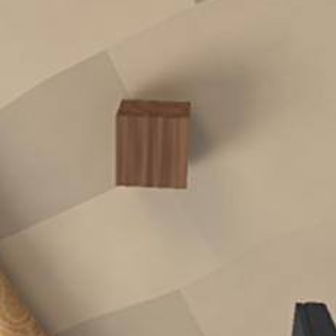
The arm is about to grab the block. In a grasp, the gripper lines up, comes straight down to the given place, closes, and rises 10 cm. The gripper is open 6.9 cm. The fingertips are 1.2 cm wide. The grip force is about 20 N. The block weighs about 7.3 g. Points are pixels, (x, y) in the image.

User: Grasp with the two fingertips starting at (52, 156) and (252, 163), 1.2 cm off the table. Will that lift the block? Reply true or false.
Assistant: true
